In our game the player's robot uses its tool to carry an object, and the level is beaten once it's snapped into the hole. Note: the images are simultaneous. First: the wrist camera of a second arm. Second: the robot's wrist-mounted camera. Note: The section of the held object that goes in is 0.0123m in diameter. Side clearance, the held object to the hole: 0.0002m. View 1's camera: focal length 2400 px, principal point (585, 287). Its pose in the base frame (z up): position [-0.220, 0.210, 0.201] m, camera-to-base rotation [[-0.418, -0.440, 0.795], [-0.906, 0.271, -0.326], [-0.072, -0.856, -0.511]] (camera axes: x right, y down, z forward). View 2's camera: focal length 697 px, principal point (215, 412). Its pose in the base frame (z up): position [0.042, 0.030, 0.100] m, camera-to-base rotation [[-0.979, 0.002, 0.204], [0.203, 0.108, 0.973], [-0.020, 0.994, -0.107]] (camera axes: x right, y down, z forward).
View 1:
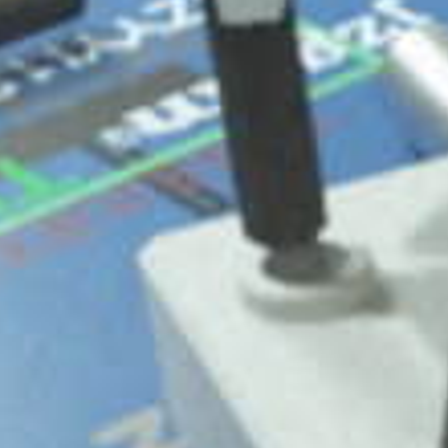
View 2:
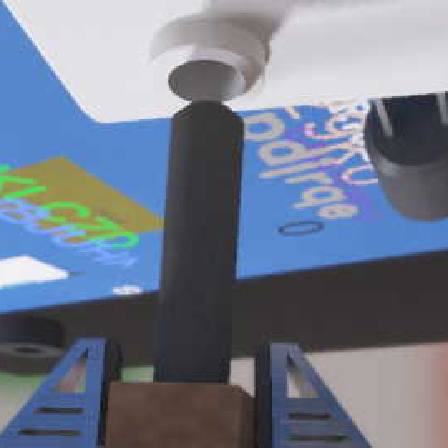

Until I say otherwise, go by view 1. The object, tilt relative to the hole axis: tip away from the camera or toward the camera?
Toward
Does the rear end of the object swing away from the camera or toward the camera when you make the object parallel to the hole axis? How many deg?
Toward, 2 degrees
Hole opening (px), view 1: (303, 261)
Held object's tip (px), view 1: (287, 238)
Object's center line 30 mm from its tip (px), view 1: (254, 39)
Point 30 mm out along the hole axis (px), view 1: (274, 68)
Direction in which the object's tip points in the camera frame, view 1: [0.09, 0.87, 0.48]
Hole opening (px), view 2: (206, 83)
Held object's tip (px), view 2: (208, 113)
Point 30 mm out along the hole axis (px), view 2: (202, 260)
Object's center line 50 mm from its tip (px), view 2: (189, 412)
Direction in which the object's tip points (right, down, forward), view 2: [0.06, -0.99, 0.10]
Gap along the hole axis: 4.3 mm
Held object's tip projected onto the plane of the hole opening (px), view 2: (209, 89)
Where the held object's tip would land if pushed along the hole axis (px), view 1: (291, 265)
